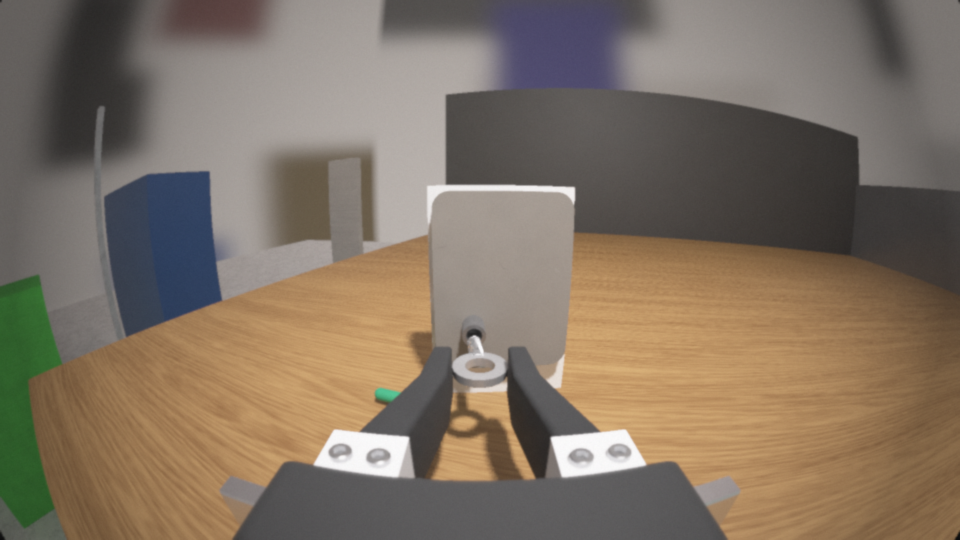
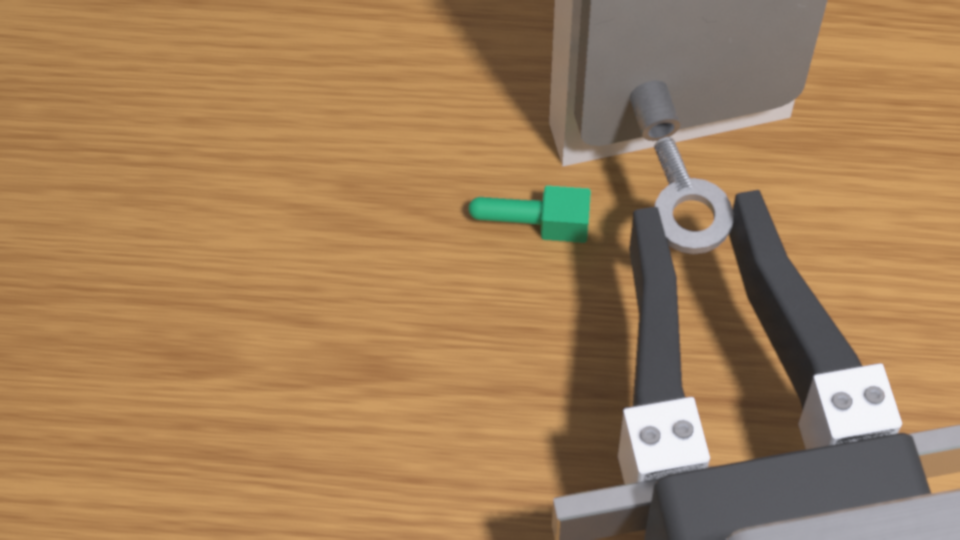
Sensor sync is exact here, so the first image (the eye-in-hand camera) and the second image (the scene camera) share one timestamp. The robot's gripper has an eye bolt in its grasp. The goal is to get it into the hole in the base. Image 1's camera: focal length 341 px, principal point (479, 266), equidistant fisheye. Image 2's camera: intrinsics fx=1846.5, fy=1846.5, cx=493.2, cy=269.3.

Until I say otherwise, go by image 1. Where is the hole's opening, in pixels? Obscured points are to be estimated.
(474, 336)
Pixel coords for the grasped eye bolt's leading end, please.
(474, 342)
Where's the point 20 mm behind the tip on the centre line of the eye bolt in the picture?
(479, 365)
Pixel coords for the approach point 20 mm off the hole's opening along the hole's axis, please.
(476, 356)
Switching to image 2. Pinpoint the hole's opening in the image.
(661, 130)
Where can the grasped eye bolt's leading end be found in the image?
(663, 142)
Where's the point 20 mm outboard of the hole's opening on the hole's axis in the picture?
(682, 193)
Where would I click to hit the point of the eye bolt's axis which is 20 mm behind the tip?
(689, 206)
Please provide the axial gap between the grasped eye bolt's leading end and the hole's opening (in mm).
3.1
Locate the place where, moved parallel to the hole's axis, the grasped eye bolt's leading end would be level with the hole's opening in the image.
(660, 133)
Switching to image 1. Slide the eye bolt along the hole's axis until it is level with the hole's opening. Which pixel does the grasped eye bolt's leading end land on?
(473, 339)
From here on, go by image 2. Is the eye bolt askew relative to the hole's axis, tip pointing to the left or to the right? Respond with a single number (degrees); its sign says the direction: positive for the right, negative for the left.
-3
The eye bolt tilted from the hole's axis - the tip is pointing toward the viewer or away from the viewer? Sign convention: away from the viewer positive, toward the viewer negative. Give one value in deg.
-2
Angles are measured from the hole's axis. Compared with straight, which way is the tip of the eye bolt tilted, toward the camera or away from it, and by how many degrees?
Toward the camera, 2°
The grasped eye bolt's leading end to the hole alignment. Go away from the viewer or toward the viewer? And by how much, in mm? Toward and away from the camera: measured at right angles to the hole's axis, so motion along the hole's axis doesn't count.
1.5 mm toward
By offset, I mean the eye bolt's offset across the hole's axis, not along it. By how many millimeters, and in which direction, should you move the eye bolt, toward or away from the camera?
1.5 mm toward the camera
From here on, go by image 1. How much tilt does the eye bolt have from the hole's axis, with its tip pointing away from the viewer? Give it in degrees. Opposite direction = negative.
-2
